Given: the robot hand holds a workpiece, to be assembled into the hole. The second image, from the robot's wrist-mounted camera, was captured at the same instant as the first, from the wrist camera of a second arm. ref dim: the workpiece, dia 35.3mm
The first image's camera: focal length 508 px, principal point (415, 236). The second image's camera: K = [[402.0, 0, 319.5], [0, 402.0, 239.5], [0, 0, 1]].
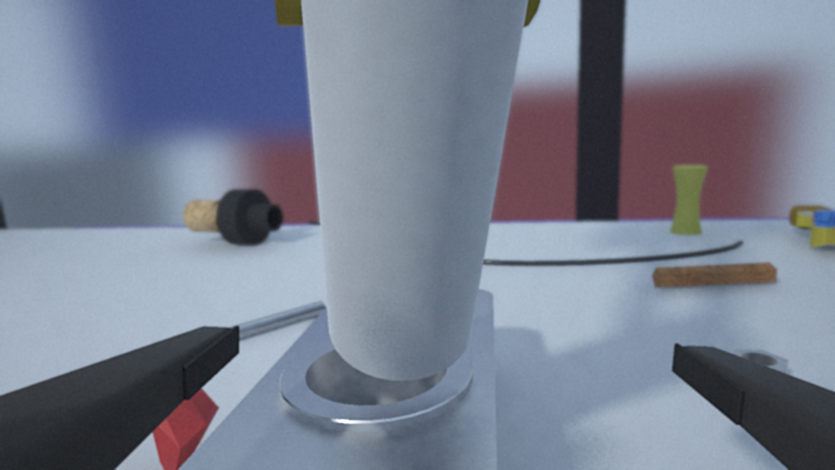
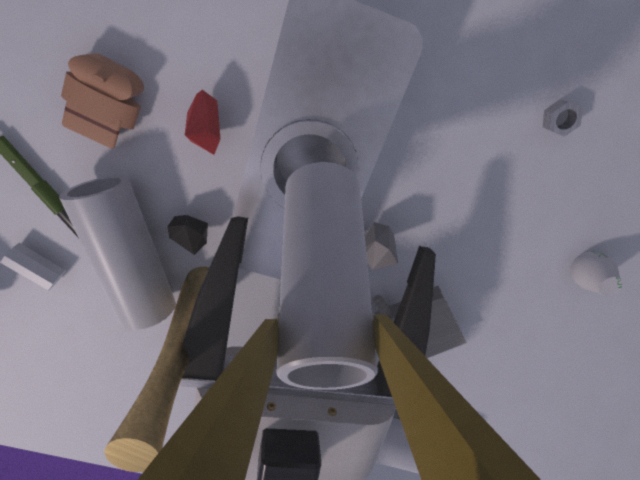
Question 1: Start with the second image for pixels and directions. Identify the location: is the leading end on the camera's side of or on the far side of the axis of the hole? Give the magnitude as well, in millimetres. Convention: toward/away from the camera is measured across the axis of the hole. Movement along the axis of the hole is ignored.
far side, 4 mm

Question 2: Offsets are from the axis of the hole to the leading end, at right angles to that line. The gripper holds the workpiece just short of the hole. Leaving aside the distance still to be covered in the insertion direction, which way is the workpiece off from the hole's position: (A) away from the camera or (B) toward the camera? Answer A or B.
A

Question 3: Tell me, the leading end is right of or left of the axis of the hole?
right

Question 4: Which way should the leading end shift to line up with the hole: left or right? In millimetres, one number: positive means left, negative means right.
+6

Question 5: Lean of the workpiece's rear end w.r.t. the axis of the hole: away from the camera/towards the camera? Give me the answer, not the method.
away

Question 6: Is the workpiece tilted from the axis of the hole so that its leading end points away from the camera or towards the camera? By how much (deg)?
towards, 27°

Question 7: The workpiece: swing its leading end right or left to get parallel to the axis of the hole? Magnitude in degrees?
right, 1°
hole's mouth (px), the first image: (376, 368)
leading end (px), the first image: (400, 321)
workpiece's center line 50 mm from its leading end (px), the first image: (408, 138)
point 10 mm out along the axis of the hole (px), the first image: (374, 332)
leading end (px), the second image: (322, 189)
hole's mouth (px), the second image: (309, 170)
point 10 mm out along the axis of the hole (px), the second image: (309, 177)
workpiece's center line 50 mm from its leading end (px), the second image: (324, 281)
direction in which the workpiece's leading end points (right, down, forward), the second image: [-0.01, -0.82, 0.58]
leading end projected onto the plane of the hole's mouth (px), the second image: (322, 179)
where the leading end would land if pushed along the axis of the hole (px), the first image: (403, 372)
